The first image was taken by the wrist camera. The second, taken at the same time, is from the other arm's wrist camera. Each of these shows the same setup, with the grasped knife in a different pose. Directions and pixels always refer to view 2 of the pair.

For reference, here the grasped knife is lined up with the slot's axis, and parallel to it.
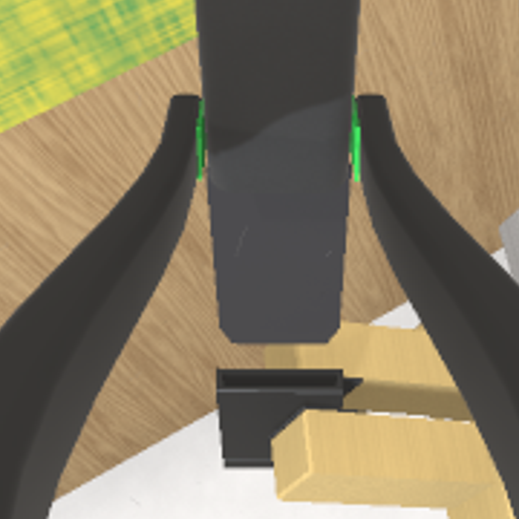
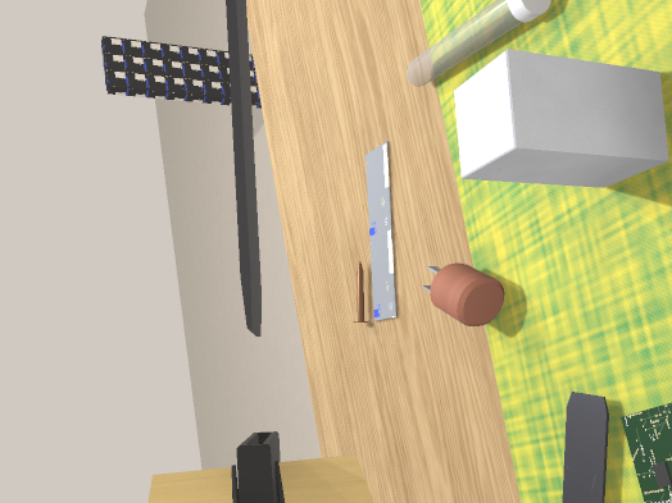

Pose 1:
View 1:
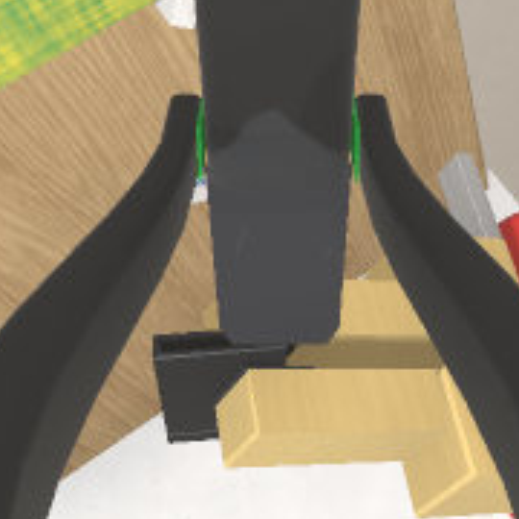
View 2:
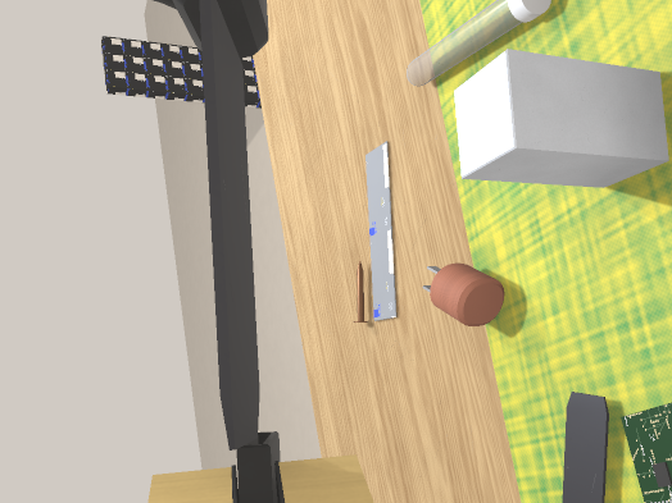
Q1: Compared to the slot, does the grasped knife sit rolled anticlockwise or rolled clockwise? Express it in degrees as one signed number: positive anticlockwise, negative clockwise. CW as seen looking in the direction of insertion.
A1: -5
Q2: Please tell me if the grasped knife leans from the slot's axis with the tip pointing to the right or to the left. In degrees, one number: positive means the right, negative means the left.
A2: 0
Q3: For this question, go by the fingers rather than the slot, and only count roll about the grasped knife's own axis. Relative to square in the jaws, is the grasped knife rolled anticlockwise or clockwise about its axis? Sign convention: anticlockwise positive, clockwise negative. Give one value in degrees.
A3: 0
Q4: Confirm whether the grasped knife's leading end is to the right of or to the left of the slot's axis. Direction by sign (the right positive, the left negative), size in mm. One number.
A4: -2.6
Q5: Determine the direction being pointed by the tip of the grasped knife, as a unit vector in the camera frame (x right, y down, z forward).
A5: [0.05, 1.00, 0.00]

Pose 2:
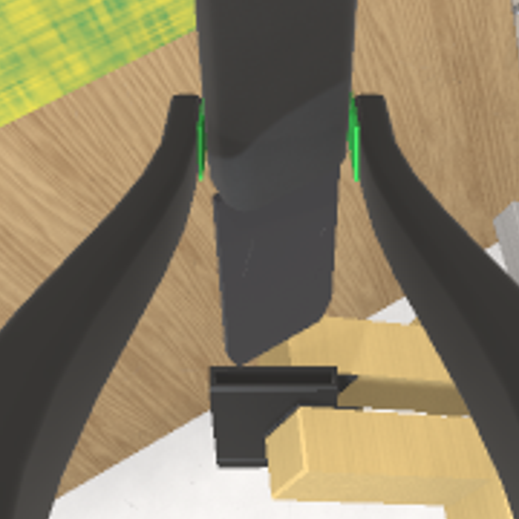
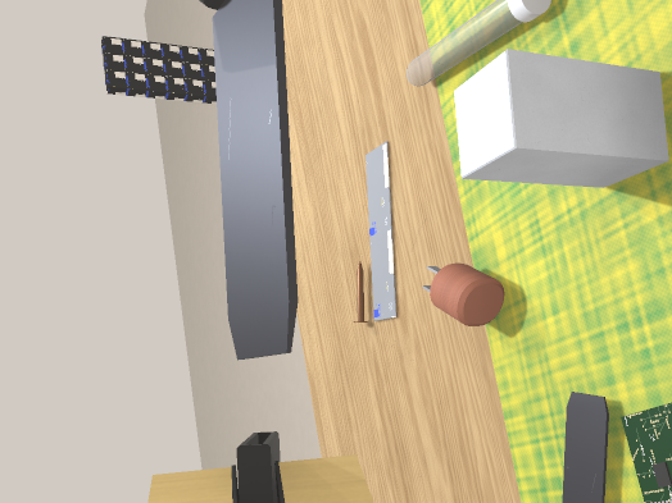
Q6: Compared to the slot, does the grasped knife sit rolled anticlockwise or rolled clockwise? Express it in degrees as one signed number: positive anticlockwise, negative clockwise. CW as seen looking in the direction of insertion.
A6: 30
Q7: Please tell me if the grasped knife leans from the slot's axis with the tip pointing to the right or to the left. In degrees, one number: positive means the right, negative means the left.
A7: 0
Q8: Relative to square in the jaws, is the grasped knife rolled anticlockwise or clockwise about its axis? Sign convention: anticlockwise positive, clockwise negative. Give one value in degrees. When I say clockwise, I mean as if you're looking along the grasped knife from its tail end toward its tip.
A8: 30
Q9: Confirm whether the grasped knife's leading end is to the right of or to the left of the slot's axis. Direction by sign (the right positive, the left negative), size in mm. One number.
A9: 1.1
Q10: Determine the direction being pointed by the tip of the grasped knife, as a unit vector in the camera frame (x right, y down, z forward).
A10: [0.05, 1.00, 0.00]

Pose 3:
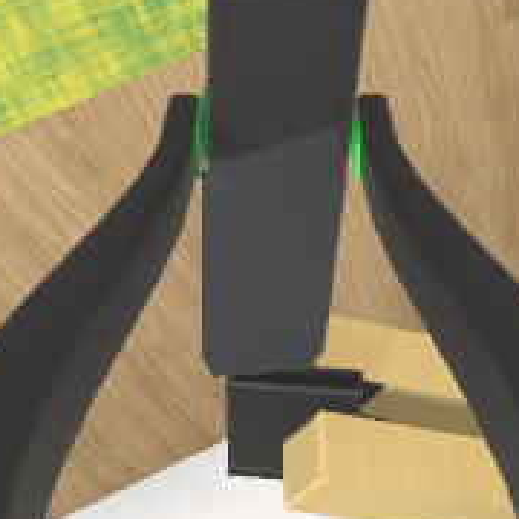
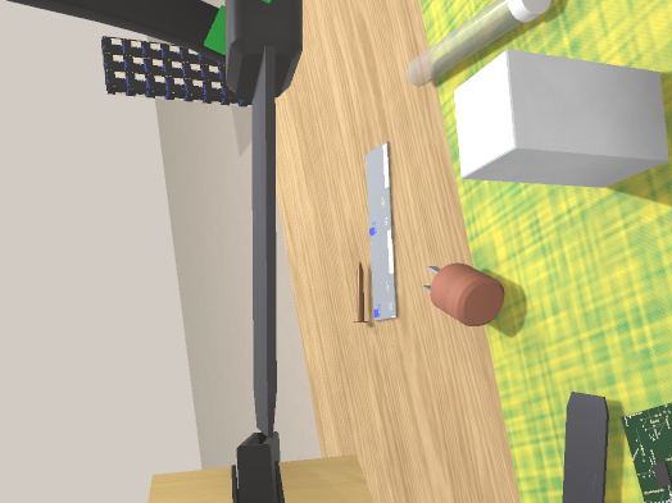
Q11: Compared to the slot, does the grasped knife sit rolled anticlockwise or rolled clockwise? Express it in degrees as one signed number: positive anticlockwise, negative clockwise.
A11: 10
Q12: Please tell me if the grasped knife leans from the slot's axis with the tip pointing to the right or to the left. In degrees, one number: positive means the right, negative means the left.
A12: -3
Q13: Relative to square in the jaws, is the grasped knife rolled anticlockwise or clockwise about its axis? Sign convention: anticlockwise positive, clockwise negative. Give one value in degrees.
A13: 7
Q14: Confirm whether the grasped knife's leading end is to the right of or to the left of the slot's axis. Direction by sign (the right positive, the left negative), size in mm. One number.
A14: 0.8
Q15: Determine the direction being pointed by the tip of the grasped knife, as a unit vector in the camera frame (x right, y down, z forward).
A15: [0.00, 1.00, 0.02]

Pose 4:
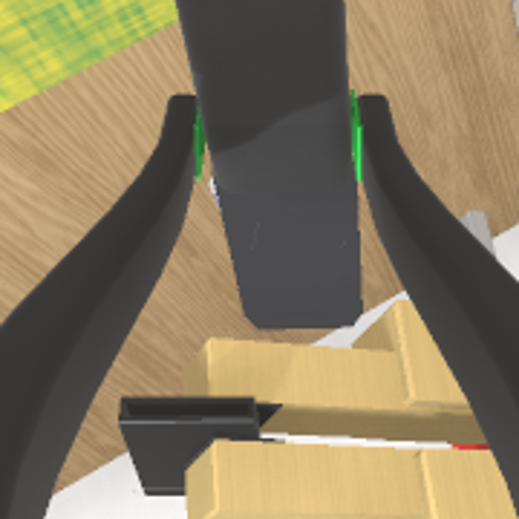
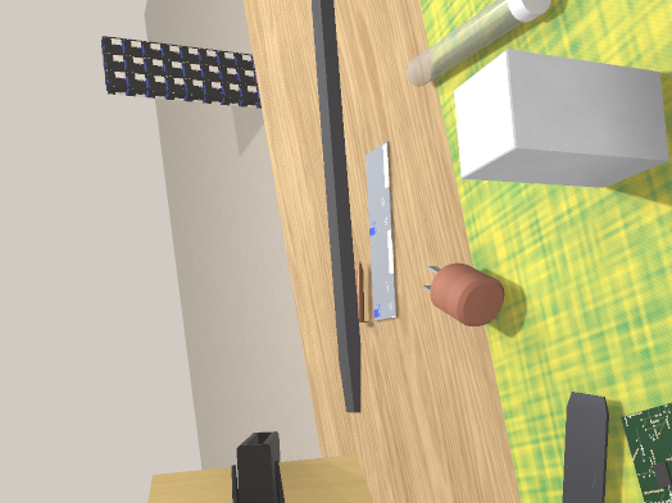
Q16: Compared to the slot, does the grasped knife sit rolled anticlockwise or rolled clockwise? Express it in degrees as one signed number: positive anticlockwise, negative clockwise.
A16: 0
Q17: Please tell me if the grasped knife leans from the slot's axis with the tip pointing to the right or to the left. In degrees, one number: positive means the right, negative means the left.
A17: 1
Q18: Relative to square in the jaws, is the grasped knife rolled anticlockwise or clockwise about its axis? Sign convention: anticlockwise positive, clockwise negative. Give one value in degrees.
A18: 0
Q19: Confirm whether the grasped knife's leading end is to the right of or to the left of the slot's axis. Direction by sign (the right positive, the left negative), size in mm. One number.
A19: 14.6
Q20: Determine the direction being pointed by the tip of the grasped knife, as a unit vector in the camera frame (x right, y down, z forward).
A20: [0.07, 1.00, -0.04]
